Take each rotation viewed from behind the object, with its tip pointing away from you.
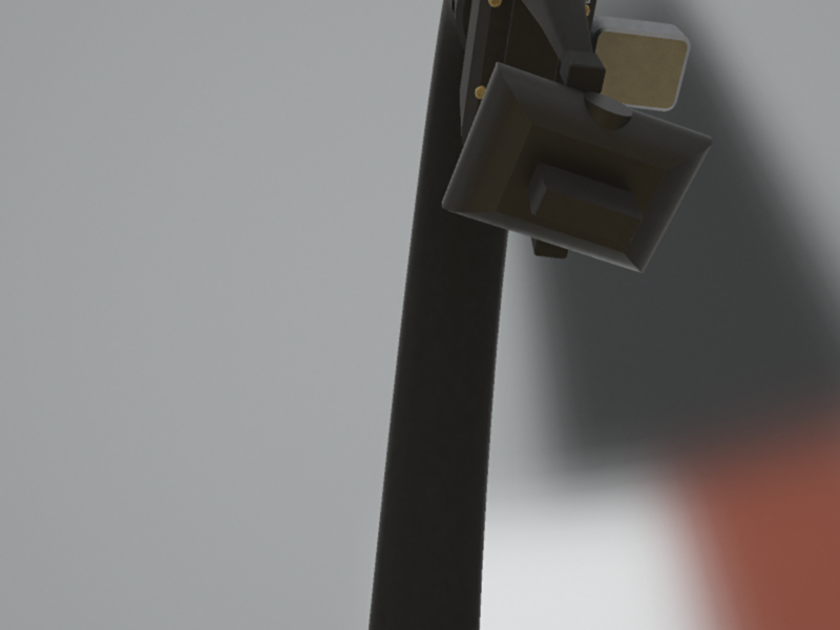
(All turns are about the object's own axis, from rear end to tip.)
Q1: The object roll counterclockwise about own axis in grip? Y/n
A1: Yes
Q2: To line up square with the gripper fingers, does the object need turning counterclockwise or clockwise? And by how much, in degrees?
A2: Clockwise, 12°
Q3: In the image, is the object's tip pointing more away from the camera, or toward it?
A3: Toward
